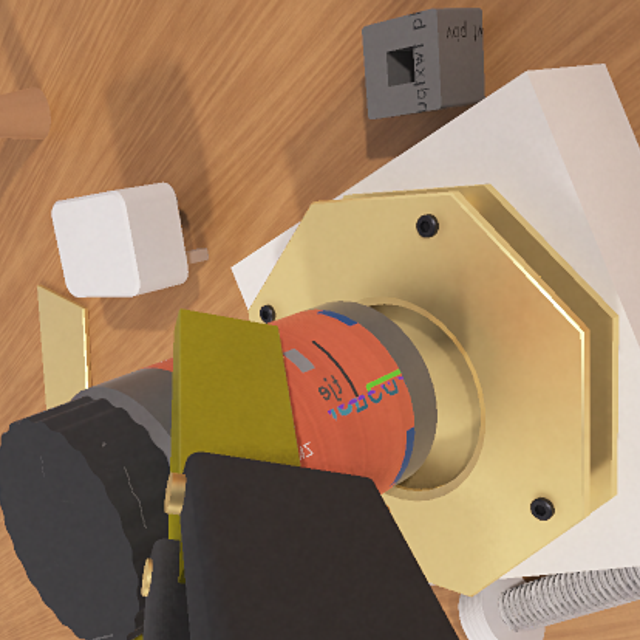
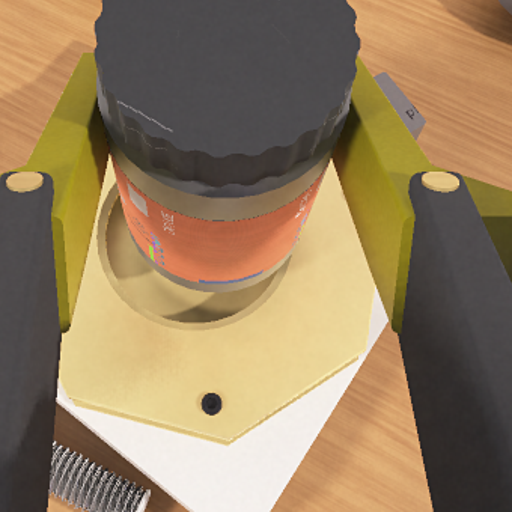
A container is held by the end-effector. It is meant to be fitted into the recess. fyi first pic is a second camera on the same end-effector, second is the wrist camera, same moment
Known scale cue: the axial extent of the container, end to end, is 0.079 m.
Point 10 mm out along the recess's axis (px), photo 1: (363, 413)
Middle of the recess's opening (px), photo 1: (391, 401)
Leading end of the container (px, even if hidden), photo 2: (214, 205)

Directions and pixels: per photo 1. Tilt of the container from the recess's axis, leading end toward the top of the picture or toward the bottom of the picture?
Up

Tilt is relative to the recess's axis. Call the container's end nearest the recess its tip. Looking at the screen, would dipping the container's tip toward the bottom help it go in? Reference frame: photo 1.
Yes
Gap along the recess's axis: 11.6 mm
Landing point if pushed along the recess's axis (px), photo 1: (391, 379)
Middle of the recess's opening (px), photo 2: (195, 231)
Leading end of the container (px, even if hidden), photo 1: (358, 393)
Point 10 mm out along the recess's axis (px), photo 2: (194, 217)
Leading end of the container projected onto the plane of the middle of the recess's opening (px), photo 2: (214, 222)

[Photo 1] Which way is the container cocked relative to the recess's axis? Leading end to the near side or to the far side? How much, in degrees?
1 degree to the far side

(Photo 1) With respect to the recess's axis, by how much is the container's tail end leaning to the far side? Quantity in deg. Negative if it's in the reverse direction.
-1

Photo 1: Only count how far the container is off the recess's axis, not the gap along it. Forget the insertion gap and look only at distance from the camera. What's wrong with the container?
Too close to the camera.

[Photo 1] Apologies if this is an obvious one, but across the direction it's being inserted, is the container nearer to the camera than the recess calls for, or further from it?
nearer
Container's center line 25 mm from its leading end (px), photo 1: (282, 429)
